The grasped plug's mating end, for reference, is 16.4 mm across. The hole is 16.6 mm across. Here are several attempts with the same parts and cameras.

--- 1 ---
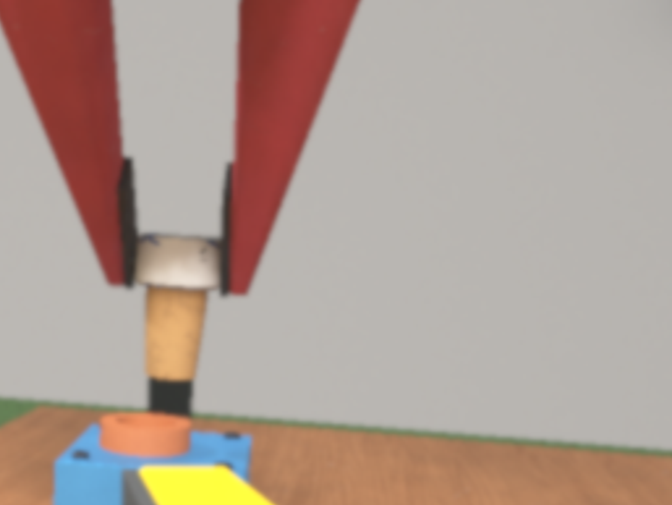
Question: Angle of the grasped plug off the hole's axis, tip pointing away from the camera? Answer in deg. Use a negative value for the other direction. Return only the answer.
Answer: 0

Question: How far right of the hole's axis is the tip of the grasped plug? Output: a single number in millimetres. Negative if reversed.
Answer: 6.0

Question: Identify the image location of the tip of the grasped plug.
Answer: (169,375)

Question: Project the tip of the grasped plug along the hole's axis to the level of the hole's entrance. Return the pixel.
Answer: (167,422)

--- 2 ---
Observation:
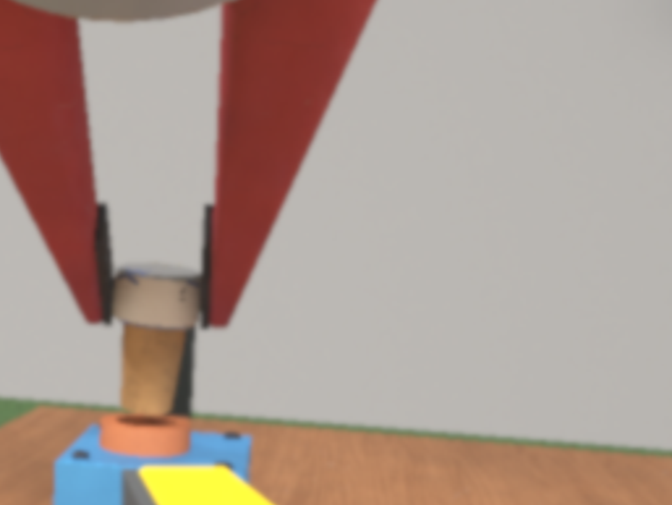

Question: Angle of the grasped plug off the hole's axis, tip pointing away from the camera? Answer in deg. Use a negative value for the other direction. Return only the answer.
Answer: 7

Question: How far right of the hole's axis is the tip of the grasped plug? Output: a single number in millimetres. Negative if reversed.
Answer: -0.2

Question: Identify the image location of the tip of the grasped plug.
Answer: (145,407)

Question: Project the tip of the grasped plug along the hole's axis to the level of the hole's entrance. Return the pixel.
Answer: (145,422)

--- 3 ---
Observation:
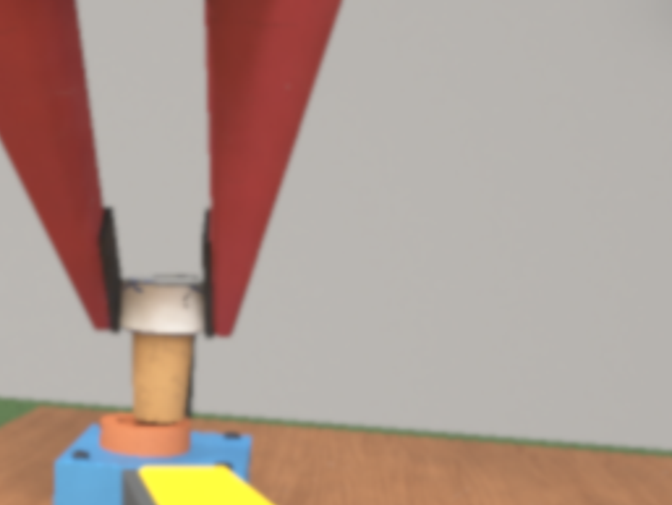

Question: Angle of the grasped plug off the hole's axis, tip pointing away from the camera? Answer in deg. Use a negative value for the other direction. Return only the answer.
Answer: 2

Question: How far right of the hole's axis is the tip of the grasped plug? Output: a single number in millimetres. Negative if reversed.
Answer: 3.5

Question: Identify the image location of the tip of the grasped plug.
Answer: (158,416)

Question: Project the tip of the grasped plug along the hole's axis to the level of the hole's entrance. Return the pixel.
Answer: (158,420)

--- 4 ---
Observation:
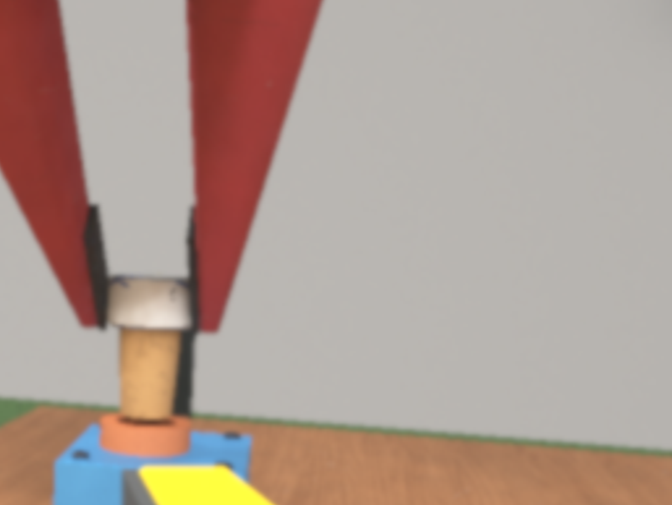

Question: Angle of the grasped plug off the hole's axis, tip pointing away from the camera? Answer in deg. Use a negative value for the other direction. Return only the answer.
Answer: 0

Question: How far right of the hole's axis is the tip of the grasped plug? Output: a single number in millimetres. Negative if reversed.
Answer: 0.0

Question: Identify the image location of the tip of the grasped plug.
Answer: (146,413)

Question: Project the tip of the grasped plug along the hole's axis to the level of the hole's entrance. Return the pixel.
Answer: (145,421)

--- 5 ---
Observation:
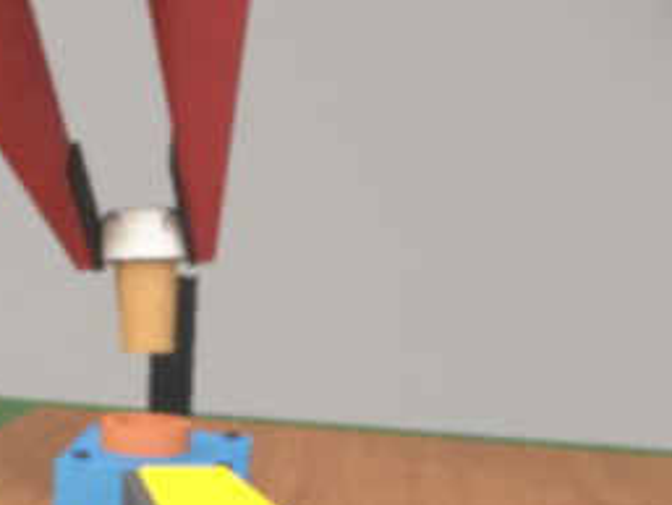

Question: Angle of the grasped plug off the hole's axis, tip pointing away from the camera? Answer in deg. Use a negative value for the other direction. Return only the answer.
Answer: -5

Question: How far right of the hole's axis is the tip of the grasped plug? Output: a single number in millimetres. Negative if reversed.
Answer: -0.2

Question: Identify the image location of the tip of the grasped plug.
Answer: (147,351)

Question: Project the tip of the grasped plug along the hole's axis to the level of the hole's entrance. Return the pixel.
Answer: (144,422)

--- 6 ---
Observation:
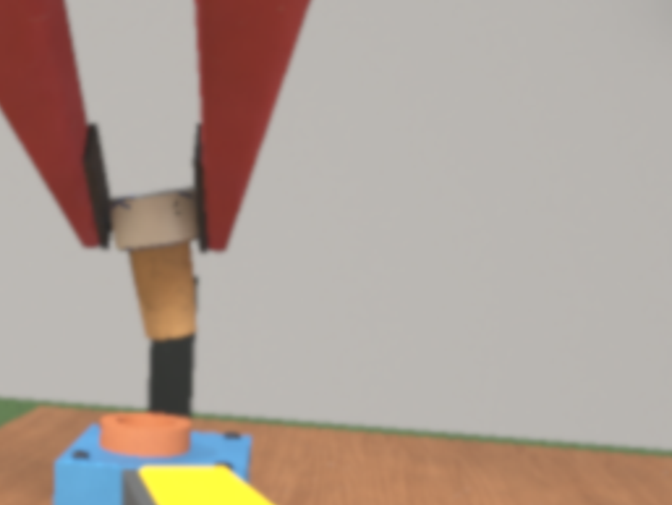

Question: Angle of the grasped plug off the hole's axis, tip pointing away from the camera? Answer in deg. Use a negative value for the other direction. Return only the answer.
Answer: 4

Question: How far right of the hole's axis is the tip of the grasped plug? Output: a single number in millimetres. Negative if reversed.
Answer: 5.9

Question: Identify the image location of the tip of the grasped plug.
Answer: (171,333)

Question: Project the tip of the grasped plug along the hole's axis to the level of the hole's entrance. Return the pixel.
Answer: (167,424)

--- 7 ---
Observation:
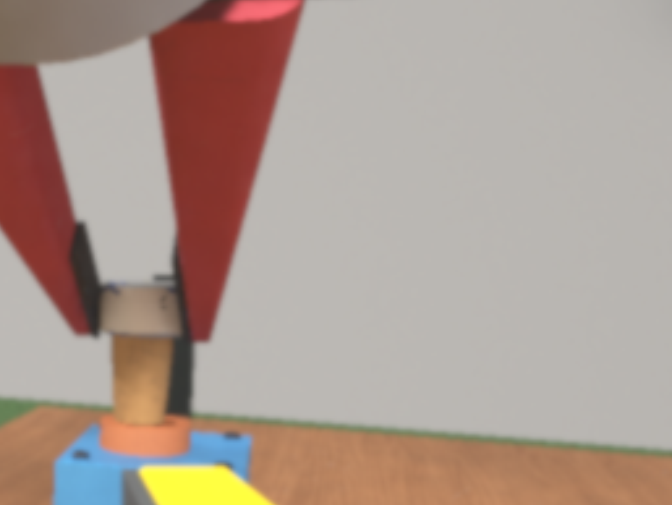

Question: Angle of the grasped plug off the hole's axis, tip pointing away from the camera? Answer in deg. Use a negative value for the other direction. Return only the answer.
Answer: 0

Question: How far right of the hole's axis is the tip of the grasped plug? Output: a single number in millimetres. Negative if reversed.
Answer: -1.9

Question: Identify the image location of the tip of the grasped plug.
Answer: (138,420)

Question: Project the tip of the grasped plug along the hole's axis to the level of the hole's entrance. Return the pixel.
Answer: (138,420)

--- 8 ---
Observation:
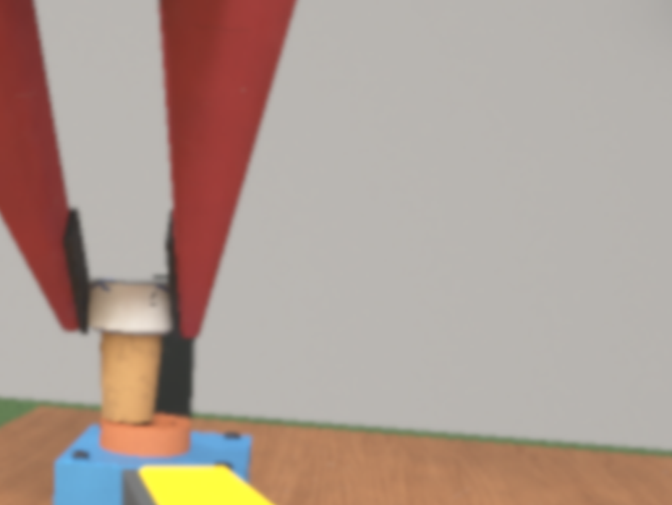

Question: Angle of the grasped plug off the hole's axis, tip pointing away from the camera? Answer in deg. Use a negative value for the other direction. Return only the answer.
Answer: 0

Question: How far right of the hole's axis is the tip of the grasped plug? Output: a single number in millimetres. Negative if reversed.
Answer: -5.1

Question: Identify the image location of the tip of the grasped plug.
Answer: (127,417)

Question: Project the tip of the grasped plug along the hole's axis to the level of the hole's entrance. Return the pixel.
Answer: (127,420)
